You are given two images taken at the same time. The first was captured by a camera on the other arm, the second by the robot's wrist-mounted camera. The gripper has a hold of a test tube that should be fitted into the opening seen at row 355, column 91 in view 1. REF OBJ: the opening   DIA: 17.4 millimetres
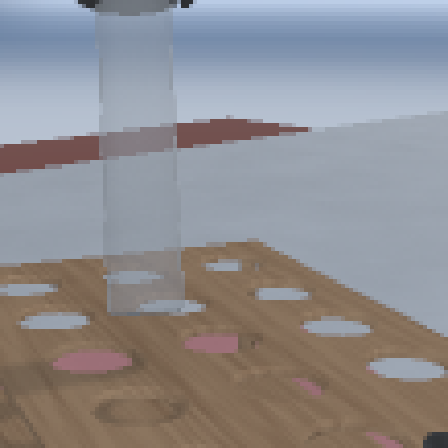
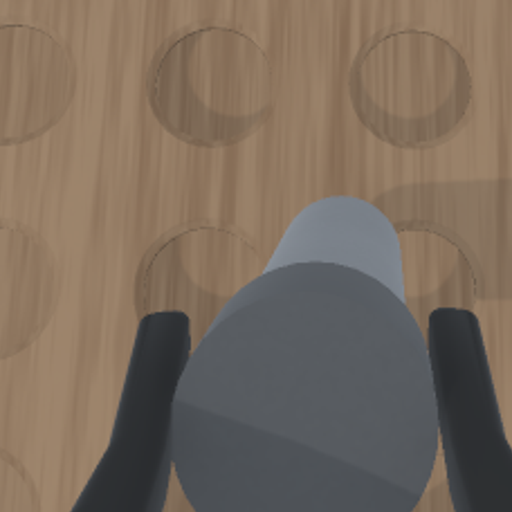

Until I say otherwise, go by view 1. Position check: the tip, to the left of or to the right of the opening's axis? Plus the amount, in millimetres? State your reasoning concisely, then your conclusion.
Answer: Tip at (145, 313), opening at (91, 355)
Gap along the axis ≈ 9.2 mm
Pushed straight in, it lands at (145, 354)
Its miss has a component of 54.1 px right
Scale that way ≈ 4.63 px/mm
Offset = 54.1 / 4.63 = 11.7 mm
So: 11.7 mm right

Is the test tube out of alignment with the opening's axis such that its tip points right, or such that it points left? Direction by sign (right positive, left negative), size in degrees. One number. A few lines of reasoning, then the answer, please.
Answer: Tip at (145, 313)
50 mm back along its center line: (136, 85)
If it were straight, that would be at (144, 83)
The difference has a component of 7.2 px left
At about 4.64 px/mm, that's 7.2 / 4.64 = 1.6 mm
Its back end leans asin(1.6 / 50) = 2° that way, so its tip points right
So: 2

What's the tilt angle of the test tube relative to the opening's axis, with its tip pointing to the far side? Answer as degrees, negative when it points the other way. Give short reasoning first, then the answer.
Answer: If it were straight, the test tube would be seen about 73° from end-on
It's seen about 88° from end-on
Its back end leans 88 - 73 = 15° to the far side, so its tip points to the near side
So: -15
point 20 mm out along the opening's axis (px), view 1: (90, 266)
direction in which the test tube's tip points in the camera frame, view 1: [0.05, 0.99, -0.12]
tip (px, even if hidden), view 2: (340, 255)
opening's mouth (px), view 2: (416, 289)
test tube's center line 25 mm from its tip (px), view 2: (334, 288)
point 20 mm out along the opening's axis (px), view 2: (428, 276)
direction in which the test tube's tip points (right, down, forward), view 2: [-0.01, 0.08, 1.00]
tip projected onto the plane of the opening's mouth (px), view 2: (339, 262)
